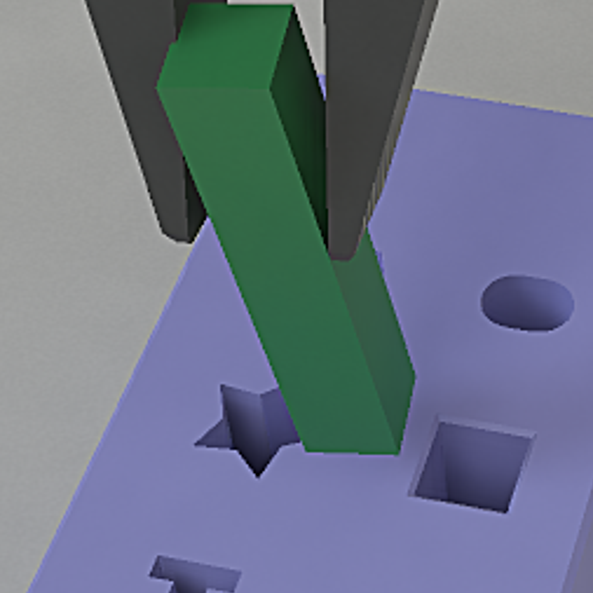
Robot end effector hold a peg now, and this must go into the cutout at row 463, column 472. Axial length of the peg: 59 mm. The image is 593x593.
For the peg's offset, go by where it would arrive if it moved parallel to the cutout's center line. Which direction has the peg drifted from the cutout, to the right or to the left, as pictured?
It has drifted to the left.

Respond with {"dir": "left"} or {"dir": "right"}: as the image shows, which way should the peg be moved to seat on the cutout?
{"dir": "right"}

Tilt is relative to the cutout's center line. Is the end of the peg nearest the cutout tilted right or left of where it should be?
right

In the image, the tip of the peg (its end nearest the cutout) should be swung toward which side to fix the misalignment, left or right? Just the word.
left

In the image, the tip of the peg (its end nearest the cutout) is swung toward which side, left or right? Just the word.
right

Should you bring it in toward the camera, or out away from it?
In toward the camera

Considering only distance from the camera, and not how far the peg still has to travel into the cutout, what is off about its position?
It is too far from the camera

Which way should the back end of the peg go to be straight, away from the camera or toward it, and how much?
Away from the camera, 2 degrees.

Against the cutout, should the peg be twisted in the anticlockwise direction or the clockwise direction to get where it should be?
clockwise

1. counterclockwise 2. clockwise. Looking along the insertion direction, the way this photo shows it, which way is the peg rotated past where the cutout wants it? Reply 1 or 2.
1
